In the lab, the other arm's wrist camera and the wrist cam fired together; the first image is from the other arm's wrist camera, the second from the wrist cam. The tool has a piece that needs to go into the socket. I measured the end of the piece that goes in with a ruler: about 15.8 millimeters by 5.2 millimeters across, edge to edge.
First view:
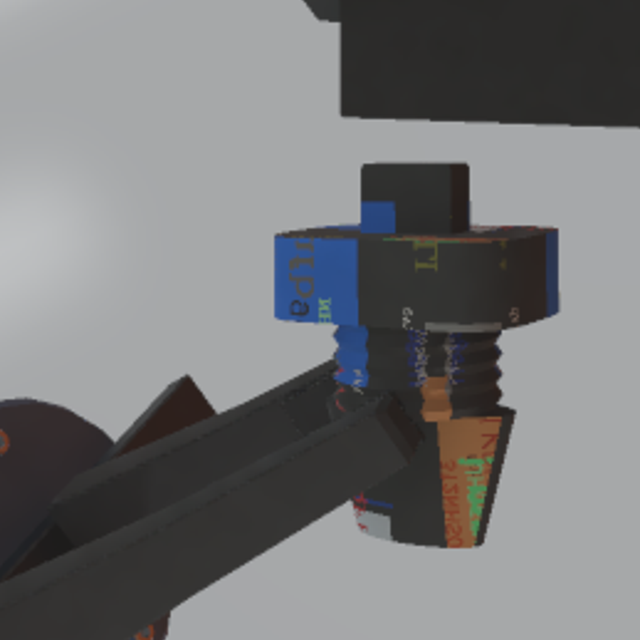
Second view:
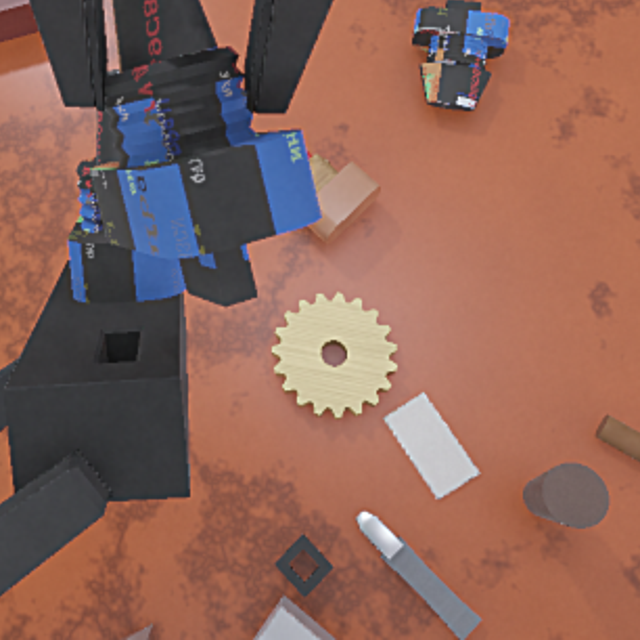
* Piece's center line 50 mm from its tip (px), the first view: (419, 505)

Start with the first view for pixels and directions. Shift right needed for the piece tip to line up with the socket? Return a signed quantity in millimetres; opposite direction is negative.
13

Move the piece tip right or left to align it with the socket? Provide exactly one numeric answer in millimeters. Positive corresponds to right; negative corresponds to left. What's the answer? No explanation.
13

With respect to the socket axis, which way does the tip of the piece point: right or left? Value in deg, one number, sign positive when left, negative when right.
1
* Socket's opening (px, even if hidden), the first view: (510, 103)
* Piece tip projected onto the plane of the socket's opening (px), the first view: (415, 83)
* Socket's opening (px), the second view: (119, 344)

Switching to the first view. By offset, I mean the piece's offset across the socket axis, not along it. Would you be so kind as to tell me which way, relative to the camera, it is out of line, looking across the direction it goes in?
Away from the camera

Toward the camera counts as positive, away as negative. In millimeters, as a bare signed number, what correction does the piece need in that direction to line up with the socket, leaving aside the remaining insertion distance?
20
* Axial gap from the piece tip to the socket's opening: 12 mm
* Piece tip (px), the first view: (414, 162)
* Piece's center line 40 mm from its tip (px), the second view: (158, 32)
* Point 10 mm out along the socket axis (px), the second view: (114, 286)
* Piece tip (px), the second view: (221, 295)

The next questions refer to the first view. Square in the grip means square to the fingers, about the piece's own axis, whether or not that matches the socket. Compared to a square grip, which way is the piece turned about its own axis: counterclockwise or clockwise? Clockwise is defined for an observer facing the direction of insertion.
Counterclockwise

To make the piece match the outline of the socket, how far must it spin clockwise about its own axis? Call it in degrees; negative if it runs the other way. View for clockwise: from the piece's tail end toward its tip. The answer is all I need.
20

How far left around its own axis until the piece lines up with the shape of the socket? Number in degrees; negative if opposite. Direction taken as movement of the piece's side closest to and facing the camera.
-20

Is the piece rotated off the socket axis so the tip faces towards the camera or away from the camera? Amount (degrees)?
Away, 9°

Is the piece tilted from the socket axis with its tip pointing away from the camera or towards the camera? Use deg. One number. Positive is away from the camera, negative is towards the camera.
9
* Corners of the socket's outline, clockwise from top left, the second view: (104, 329), (140, 327), (135, 359), (96, 362)
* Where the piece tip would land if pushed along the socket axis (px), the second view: (227, 373)
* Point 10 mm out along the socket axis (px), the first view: (509, 178)

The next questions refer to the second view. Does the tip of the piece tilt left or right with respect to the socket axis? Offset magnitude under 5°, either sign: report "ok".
Right

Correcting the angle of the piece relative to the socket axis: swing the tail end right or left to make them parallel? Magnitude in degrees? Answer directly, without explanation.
Right, 8°

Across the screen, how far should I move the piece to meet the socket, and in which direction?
17 mm to the left

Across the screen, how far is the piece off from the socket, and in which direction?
17 mm to the right
